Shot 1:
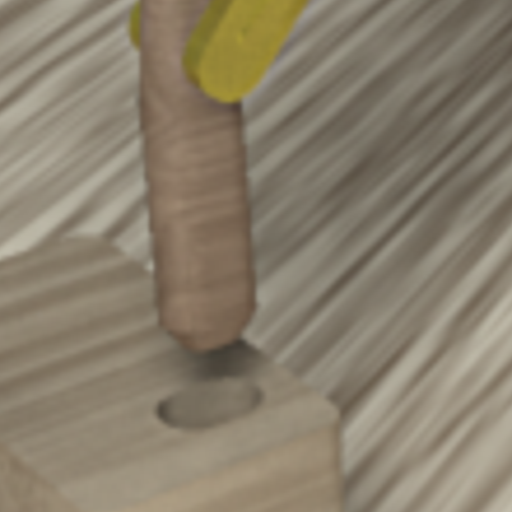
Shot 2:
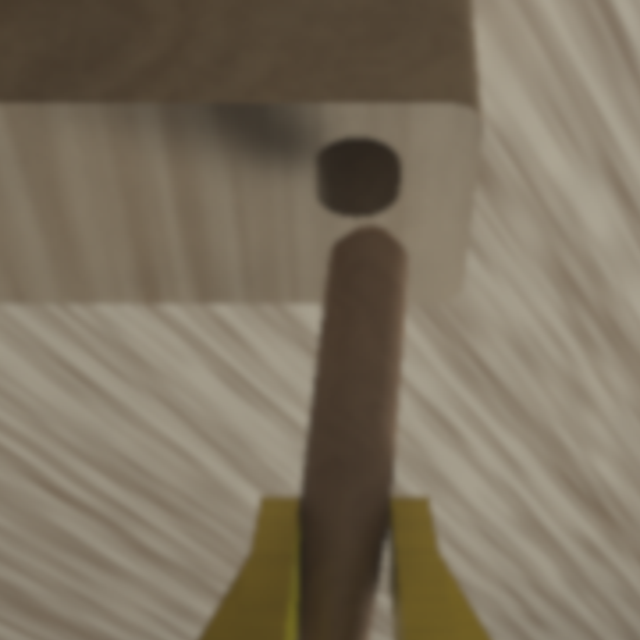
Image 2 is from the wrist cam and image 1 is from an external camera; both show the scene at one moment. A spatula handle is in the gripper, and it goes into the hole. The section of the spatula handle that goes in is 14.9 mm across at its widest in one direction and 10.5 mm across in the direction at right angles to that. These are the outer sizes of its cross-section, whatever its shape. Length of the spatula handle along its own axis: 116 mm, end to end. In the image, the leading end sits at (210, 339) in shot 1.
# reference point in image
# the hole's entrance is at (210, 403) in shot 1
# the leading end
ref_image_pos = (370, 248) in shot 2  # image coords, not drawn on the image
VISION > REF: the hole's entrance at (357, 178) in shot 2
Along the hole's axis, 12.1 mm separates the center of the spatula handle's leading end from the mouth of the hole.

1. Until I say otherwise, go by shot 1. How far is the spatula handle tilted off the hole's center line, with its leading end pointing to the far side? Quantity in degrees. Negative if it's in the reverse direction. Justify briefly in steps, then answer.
Leading end at (210, 339)
30 mm back along its center line: (194, 149)
If it were straight, that would be at (194, 157)
The difference has a component of 9.3 px to the far side
At about 3.13 px/mm, that's 9.3 / 3.13 = 3.0 mm
Its back end leans asin(3.0 / 30) = 6° that way, so its leading end points to the near side
=> -6

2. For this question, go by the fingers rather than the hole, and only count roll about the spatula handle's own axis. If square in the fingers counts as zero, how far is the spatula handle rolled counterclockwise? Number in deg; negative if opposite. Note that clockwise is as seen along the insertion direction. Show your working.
Across its leading end, its midline runs from (183, 347) to (236, 331)
Square in the fingers, that would run from (183, 347) to (236, 331)
So it's rolled about 0°
=> 0

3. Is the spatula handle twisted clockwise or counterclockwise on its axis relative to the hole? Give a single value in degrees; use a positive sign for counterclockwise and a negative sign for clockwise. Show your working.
Across its leading end, its midline runs from (183, 347) to (236, 331)
Matched to the hole, that would run from (183, 347) to (236, 331)
So it's rolled about 0°
=> 0

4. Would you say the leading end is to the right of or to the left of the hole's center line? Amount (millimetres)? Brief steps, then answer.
Leading end at (210, 339), hole at (210, 403)
Gap along the axis ≈ 12.1 mm
Pushed straight in, it lands at (216, 408)
Its miss has a component of 5.3 px right
Scale that way ≈ 6.81 px/mm
Offset = 5.3 / 6.81 = 0.8 mm
=> Right, 0.8 mm

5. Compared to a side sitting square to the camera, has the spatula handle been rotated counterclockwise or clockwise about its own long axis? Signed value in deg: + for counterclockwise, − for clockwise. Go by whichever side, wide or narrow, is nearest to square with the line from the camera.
+29
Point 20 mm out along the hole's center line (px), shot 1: (200, 288)
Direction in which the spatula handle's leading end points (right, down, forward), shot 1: [-0.02, 0.91, 0.42]
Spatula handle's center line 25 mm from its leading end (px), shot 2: (356, 402)
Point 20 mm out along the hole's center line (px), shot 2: (358, 295)
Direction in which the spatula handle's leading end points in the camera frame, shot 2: [0.08, -0.81, 0.58]
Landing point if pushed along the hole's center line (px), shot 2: (370, 179)
